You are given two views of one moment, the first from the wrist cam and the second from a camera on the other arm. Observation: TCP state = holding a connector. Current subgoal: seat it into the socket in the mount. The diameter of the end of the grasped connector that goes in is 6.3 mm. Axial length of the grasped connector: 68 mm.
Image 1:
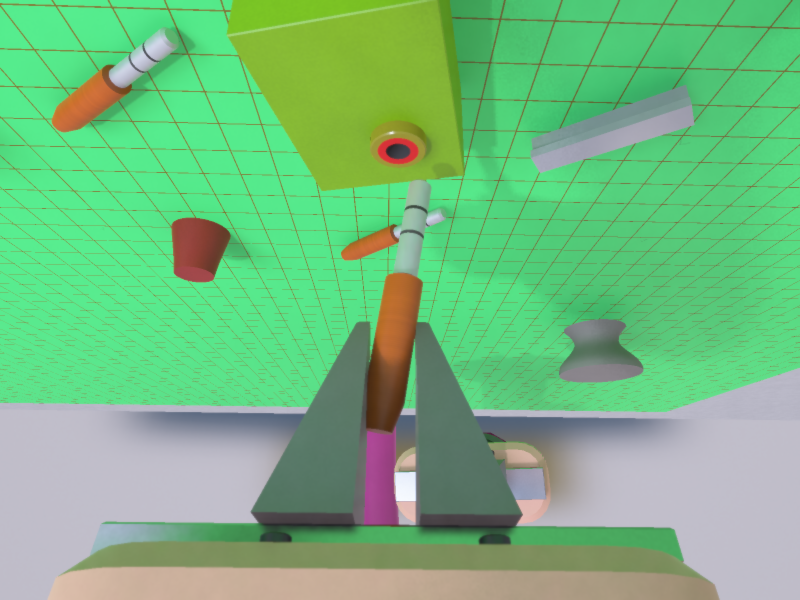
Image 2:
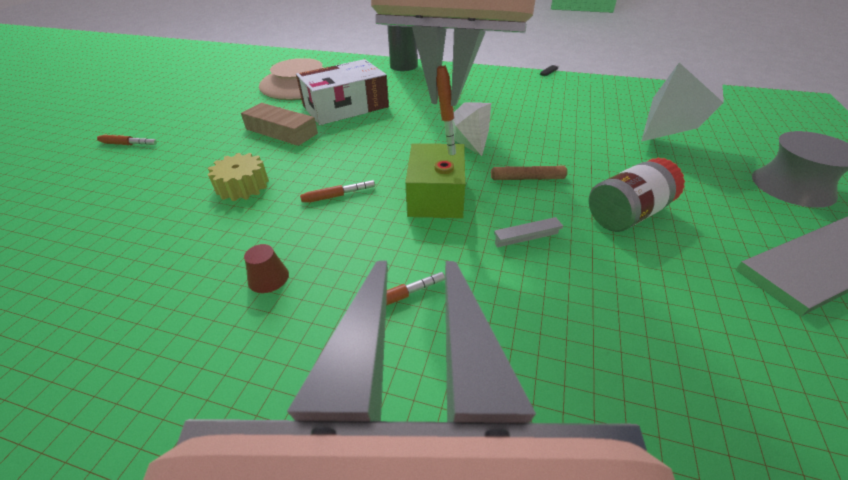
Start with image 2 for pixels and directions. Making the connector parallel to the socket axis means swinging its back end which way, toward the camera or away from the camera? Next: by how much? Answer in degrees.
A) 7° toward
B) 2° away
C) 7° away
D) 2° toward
D

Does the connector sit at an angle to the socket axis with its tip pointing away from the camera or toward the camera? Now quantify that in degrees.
2° toward

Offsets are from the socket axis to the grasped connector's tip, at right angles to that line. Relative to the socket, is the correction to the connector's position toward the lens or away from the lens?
Away from the lens

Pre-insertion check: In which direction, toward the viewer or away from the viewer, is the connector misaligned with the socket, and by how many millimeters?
Toward the viewer, 1.4 mm

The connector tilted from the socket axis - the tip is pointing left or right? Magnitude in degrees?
8° right

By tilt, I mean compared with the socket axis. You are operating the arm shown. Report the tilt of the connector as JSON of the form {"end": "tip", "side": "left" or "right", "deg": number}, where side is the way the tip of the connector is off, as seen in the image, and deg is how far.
{"end": "tip", "side": "right", "deg": 8}
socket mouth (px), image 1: (398, 151)
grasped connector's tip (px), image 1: (420, 184)
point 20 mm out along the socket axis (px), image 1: (397, 212)
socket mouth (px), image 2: (444, 164)
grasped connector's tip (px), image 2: (452, 154)
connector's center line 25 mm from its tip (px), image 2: (448, 124)
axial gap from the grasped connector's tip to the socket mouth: 10.8 mm
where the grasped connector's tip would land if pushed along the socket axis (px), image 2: (451, 165)
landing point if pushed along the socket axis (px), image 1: (420, 152)
